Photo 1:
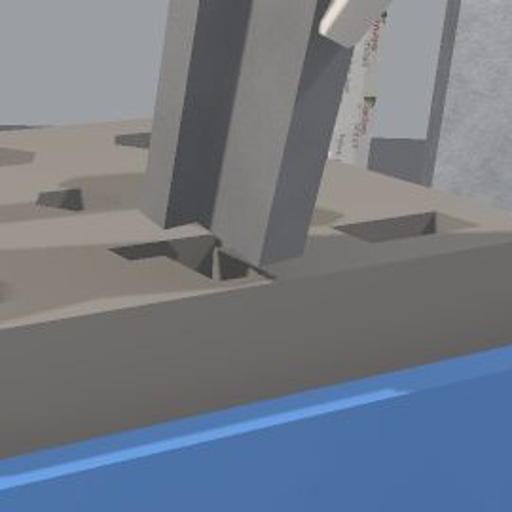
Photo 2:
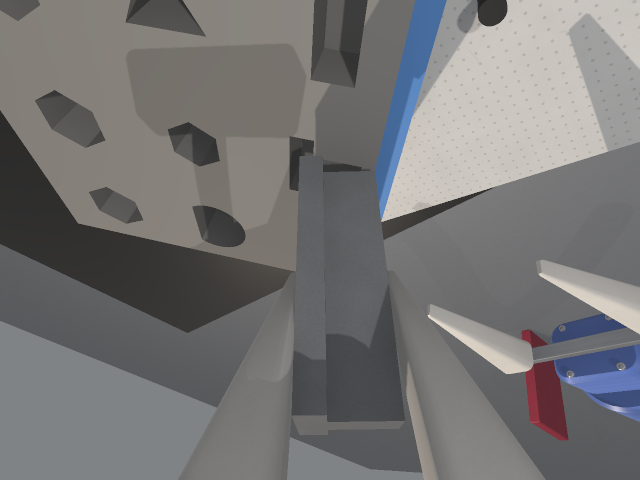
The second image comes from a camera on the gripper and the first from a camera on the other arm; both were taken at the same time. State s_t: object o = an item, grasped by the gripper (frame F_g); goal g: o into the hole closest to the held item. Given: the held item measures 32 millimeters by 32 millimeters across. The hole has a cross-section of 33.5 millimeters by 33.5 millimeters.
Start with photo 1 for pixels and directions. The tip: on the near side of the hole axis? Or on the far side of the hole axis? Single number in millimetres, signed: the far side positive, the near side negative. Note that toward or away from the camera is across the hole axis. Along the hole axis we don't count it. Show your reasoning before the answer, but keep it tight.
Photo 1: tip at (235, 229), hole at (202, 257)
Photo 2: tip at (337, 182), hole at (324, 171)
Let g be the gap along the axis, d the offset away from photo 1's camera, and s the offset to the right in photo 1
s ≈ 7.3 mm
In photo 1 it looks 6.8 mm out along the axis: 0.96 g + 0.29 d = 6.8
In photo 2 it looks 7.2 mm across the axis (right is positive): -0.89 d + 0.45 s = 7.2
Solving: g = 8.4 mm, d = -4.4 mm
Final answer: -4.4
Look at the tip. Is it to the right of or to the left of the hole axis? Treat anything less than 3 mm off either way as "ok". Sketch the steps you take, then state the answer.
Tip at (235, 229), hole at (202, 257)
Gap along the axis ≈ 8.4 mm
Pushed straight in, it lands at (233, 264)
Its miss has a component of 31.2 px right
Scale that way ≈ 4.25 px/mm
Offset = 31.2 / 4.25 = 7.3 mm
Final answer: Right
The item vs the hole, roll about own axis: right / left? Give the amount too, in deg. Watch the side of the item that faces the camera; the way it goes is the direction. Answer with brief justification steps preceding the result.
Across its tip, its midline runs from (180, 242) to (288, 217)
Matched to the hole, that would run from (176, 239) to (291, 219)
So it's rolled about 5° right
Final answer: Right, 5°
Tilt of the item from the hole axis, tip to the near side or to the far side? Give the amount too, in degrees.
Far side, 11°
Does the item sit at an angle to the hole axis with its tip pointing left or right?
Left
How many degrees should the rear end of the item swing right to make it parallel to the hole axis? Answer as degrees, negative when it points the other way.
-6
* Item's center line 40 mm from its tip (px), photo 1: (270, 56)
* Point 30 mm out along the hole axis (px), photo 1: (210, 129)
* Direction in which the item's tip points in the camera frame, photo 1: [-0.08, 0.77, 0.63]
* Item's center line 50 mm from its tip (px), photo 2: (342, 280)
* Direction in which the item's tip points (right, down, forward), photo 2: [-0.01, -0.82, 0.57]
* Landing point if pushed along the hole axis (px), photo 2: (341, 169)
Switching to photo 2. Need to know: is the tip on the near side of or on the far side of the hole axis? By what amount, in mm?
Near side, 4.4 mm
